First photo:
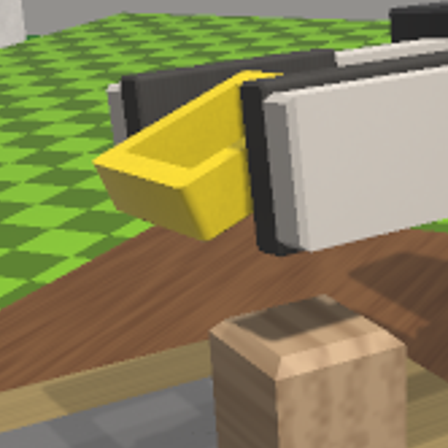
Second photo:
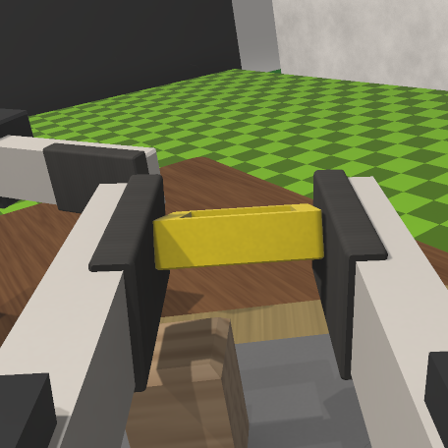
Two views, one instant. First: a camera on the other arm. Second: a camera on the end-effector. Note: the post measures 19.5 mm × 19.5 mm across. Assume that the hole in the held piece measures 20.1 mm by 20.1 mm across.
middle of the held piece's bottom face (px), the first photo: (237, 175)
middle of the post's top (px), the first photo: (304, 323)
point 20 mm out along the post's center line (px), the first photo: (298, 179)
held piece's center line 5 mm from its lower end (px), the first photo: (224, 143)
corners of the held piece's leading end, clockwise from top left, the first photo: (113, 210), (263, 118), (371, 137), (206, 244)
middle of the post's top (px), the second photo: (174, 343)
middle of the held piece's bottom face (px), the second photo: (242, 254)
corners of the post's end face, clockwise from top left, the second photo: (144, 325), (218, 317), (209, 363), (125, 373)
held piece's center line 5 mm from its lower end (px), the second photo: (240, 227)
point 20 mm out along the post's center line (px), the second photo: (154, 252)
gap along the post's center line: 17.1 mm
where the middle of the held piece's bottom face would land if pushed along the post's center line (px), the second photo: (255, 332)
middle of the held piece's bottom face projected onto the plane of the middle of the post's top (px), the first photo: (245, 290)

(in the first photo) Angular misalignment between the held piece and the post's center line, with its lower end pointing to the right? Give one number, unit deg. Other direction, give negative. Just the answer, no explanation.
19

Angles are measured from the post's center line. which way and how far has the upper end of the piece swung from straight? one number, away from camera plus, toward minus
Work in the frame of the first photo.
-6°

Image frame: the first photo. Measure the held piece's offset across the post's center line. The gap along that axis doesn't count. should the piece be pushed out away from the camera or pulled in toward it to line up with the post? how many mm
pulled in toward the camera, 13.7 mm

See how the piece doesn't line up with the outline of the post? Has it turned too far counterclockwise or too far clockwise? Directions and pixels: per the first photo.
counterclockwise

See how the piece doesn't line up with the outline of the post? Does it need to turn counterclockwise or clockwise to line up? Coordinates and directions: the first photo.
clockwise
